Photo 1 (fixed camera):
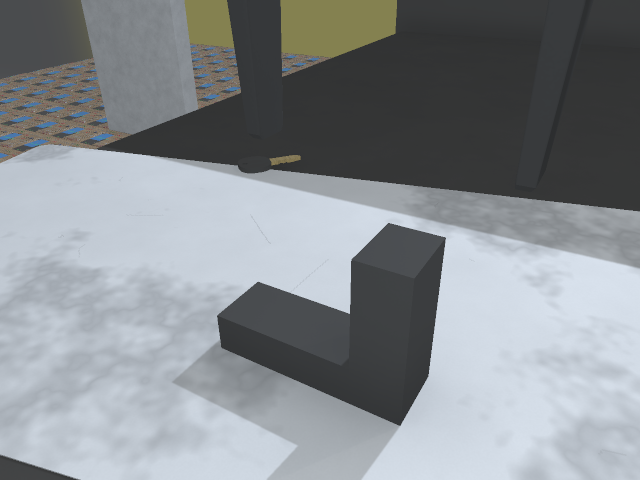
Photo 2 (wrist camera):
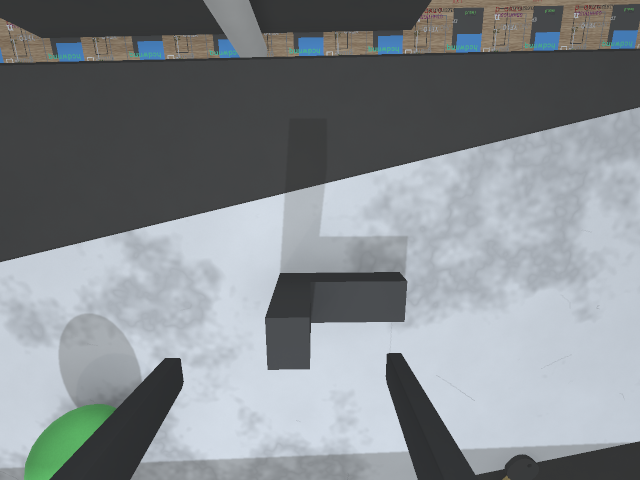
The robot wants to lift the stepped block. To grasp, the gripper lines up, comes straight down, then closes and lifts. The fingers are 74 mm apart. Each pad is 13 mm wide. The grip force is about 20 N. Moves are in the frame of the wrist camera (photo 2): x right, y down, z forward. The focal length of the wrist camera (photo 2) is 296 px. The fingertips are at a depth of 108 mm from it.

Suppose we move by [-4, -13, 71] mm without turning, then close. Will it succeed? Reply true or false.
true

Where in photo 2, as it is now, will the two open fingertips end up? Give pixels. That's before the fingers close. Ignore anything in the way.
[231, 297] and [354, 295]

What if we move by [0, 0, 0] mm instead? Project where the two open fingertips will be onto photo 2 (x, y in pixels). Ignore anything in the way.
[181, 370] and [384, 365]

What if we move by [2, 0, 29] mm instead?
[214, 342] and [375, 339]

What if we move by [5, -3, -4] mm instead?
[190, 366] and [402, 361]
